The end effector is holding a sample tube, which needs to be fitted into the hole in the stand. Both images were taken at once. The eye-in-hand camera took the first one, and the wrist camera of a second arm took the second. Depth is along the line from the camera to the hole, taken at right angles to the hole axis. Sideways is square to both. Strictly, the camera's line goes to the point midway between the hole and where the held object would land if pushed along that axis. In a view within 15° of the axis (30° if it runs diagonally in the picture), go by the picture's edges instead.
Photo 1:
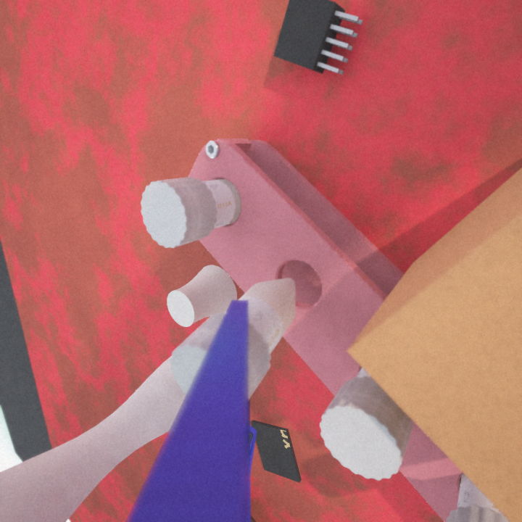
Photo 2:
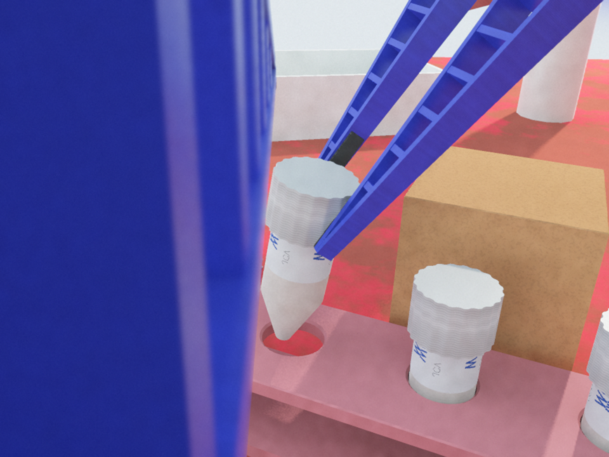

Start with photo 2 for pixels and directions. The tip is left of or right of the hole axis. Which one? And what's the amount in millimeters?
Left, 2.8 mm

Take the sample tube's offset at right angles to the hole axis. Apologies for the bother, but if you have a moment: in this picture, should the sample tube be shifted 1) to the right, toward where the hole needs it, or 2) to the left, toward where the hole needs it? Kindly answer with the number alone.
1

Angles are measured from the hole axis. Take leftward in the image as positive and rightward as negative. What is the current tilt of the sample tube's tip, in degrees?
8°

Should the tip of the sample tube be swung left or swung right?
It should be swung right.

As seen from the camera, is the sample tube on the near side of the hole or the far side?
near

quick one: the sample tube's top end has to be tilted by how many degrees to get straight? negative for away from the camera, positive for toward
-5°
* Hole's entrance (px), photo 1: (297, 284)
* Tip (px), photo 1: (289, 283)
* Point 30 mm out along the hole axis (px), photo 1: (245, 321)
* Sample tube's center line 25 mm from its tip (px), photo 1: (255, 323)
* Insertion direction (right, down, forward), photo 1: [0.57, -0.28, 0.77]
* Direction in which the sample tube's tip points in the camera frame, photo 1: [0.47, -0.41, 0.78]
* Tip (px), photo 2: (283, 335)
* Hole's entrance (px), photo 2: (293, 335)
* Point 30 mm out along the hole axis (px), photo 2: (297, 238)
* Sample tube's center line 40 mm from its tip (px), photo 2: (309, 209)
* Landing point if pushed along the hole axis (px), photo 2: (282, 336)
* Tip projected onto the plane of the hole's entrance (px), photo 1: (290, 282)
